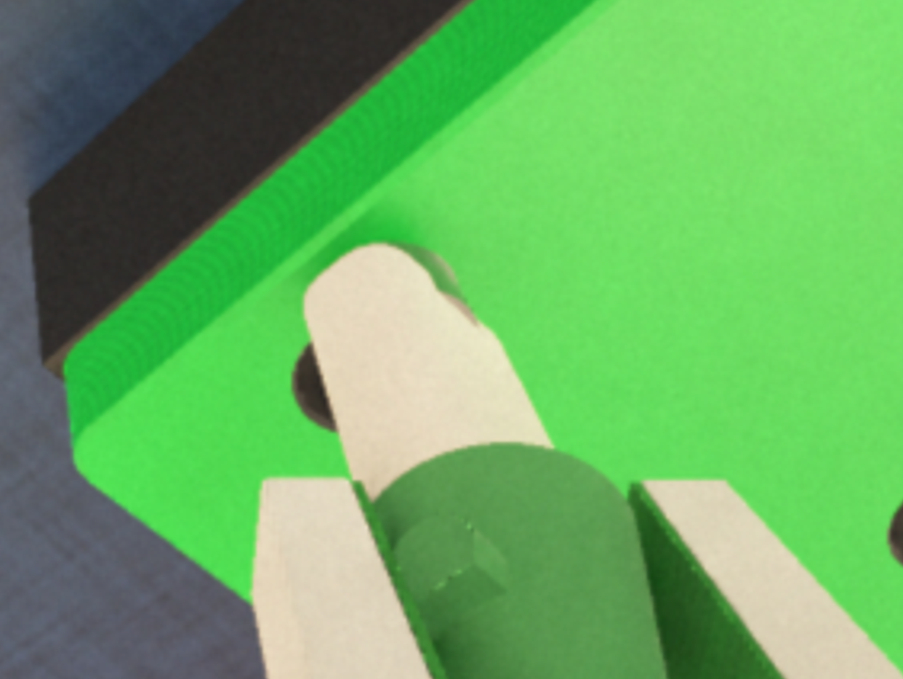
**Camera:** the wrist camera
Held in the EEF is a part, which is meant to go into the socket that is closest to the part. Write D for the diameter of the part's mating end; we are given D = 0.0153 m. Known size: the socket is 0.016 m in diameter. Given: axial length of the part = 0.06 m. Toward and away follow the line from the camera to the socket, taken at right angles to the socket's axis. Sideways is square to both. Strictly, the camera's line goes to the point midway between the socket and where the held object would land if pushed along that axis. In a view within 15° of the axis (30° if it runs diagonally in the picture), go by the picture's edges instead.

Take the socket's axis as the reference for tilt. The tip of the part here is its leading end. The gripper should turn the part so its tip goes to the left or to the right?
So the tip goes to the left.
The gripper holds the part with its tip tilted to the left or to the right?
The tip is tilted to the right.
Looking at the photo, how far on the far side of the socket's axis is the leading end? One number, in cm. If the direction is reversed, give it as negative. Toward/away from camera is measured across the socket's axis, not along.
-1.11
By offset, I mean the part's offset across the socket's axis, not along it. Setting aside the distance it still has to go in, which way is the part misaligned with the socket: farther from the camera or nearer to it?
Nearer
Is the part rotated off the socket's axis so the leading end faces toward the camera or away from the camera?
away
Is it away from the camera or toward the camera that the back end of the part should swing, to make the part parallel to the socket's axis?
away
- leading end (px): (389, 296)
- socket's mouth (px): (365, 376)
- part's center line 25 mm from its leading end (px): (447, 442)
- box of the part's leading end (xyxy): [324, 241, 454, 349]
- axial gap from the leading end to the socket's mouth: 0.22 cm
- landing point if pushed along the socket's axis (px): (383, 285)
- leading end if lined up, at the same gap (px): (370, 388)
